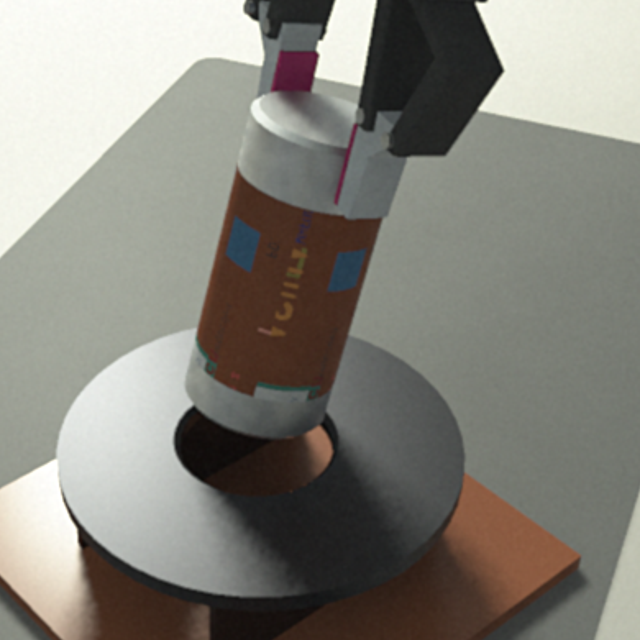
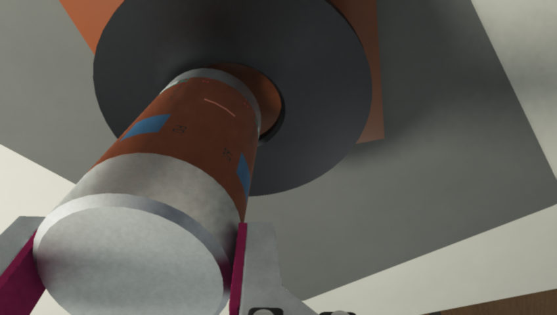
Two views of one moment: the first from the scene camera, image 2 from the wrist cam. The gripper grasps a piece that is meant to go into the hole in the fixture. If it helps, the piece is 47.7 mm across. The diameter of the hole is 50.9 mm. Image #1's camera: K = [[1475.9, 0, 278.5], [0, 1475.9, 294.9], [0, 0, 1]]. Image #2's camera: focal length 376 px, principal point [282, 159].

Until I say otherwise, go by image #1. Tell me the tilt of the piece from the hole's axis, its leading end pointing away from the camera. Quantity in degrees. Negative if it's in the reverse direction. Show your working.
If it were straight, the piece would be seen about 50° from end-on
It's seen about 60° from end-on
Its rear end leans 60 - 50 = 10° farther from the camera, so its leading end points closer to the camera
So: -10
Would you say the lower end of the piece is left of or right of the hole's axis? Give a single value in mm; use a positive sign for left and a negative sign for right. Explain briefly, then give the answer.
Leading end at [253, 401], hole at [256, 438]
Gap along the axis ≈ 8.8 mm
Pushed straight in, it lands at [253, 421]
Its miss has a component of 2.7 px left
Scale that way ≈ 3.01 px/mm
Offset = 2.7 / 3.01 = 0.9 mm
So: 0.9
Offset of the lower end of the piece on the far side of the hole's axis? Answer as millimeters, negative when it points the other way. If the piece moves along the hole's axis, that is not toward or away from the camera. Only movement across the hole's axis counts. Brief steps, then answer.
Image #1: leading end at [253, 401], hole at [256, 438]
Image #2: leading end at [211, 116], hole at [230, 110]
Let g be the gap along the axis, d the offset away from image #1's camera, and s the offset to the right in image #1
s ≈ -0.9 mm
In image #1 it looks 12.3 mm out along the axis: 0.75 g + 0.67 d = 12.3
In image #2 it looks -8.5 mm across the axis (right is positive): -0.96 d + 0.27 s = -8.5
Solving: g = 8.7 mm, d = 8.6 mm
So: 8.6
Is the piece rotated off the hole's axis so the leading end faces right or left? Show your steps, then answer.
Leading end at [253, 401]
50 mm back along its center line: [289, 268]
If it were straight, that would be at [254, 278]
The difference has a component of 35.0 px right
At about 3.18 px/mm, that's 35.0 / 3.18 = 11.0 mm
Its rear end leans asin(11.0 / 50) = 13° that way, so its leading end points left
So: left
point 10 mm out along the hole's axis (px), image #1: [256, 415]
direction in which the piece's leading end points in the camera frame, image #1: [-0.23, 0.87, 0.44]
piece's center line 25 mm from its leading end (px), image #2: [200, 140]
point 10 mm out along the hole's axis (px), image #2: [228, 123]
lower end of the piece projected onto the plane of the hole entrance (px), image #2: [213, 105]
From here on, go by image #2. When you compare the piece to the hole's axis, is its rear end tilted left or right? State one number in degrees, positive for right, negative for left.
-6
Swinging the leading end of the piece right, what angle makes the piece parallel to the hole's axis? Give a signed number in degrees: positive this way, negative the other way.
-6
